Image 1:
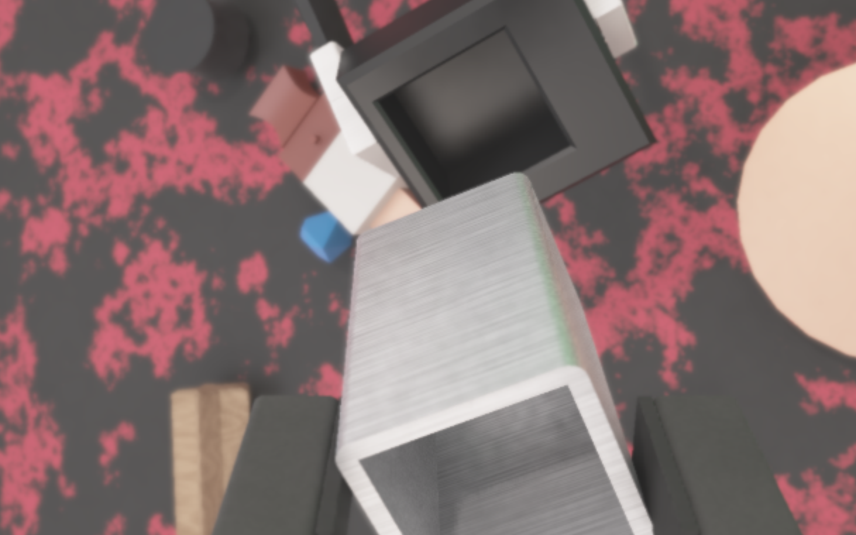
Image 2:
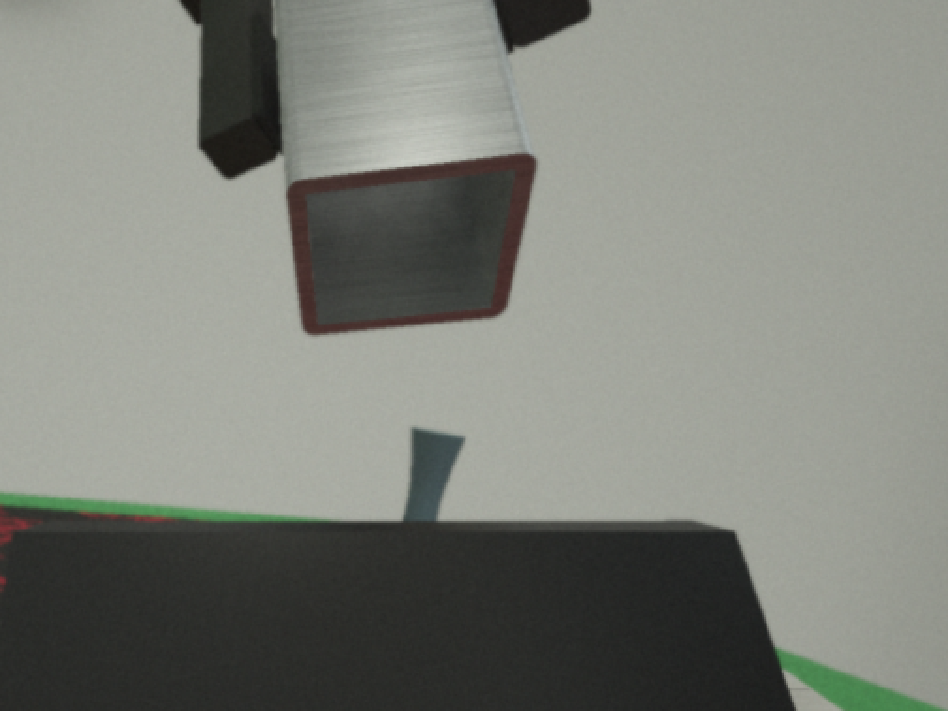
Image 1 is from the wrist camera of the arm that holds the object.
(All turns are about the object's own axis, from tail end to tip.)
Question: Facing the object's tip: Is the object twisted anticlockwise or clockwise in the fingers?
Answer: clockwise
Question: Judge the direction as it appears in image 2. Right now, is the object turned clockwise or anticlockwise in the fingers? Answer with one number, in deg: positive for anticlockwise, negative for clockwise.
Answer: -23
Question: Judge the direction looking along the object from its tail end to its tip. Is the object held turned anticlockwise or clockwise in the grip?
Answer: anticlockwise
